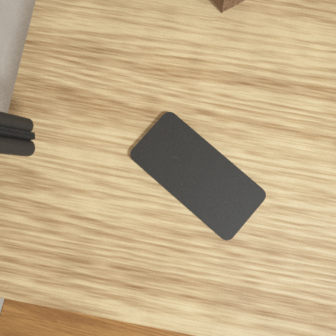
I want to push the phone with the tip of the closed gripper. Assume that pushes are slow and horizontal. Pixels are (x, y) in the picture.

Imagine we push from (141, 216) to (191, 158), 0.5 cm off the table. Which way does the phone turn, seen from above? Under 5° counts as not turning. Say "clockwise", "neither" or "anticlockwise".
clockwise
